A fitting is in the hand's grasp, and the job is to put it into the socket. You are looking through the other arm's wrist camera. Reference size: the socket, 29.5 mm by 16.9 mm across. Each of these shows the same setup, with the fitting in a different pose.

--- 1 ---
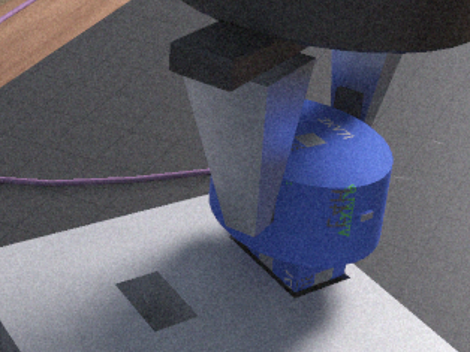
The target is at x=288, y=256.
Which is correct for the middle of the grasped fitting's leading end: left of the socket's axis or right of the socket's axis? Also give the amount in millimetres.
0 mm

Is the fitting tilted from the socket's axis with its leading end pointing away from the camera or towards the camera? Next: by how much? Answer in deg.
0.0°

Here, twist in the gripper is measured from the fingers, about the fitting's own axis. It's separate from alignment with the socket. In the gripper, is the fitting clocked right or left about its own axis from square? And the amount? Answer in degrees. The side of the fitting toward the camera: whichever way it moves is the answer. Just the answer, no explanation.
left, 25.6°

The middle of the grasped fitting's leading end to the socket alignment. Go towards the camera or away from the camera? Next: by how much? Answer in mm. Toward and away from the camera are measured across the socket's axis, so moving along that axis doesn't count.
0 mm
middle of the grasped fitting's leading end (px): x=288, y=256
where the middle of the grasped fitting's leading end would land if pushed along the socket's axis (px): x=288, y=256
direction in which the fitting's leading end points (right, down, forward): [-0.14, 0.81, 0.56]

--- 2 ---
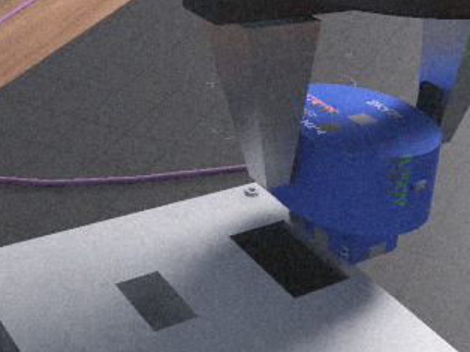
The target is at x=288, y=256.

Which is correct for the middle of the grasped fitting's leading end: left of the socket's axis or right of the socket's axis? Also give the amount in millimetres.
right, 14 mm

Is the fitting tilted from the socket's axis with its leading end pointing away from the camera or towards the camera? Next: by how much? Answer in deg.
towards, 2.8°

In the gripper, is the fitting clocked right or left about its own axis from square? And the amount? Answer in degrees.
0.0°

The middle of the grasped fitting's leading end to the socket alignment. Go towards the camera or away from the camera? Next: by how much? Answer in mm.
towards, 13 mm
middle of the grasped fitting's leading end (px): x=340, y=235
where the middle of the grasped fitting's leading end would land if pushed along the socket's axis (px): x=340, y=238
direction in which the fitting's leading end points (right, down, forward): [-0.11, 0.84, 0.52]

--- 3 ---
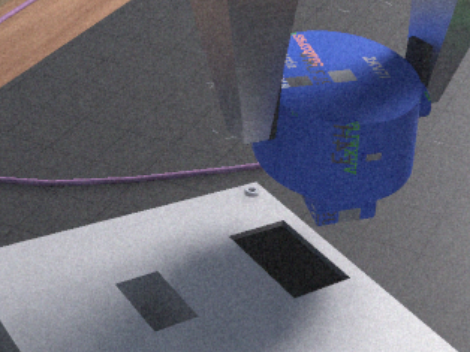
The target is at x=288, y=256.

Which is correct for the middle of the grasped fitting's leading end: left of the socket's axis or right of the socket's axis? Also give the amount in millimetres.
right, 8 mm

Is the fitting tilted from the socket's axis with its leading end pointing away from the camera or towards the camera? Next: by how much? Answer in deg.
away, 4.9°

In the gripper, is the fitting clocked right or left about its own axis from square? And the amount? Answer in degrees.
left, 18.6°

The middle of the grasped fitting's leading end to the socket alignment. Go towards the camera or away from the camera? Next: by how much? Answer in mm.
towards, 13 mm
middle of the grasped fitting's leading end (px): x=328, y=192
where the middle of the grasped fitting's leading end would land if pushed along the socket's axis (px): x=321, y=235
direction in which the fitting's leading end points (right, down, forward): [-0.07, 0.77, 0.63]

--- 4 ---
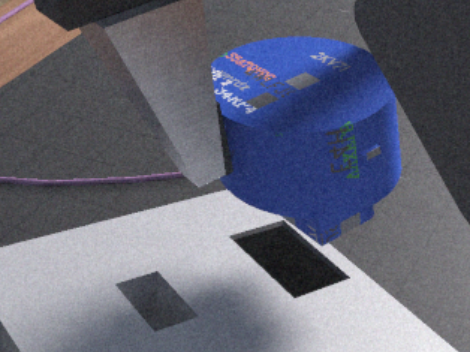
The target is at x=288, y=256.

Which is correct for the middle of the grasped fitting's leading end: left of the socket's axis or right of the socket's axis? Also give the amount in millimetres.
right, 5 mm

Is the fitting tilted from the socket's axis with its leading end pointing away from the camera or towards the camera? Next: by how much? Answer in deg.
away, 5.4°

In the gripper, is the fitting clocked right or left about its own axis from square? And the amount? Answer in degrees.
0.0°

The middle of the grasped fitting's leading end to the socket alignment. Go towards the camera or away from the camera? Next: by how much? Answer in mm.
away, 5 mm
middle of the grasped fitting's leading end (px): x=313, y=208
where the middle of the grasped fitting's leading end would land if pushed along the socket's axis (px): x=304, y=270
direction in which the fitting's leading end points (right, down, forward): [0.09, 0.77, 0.63]
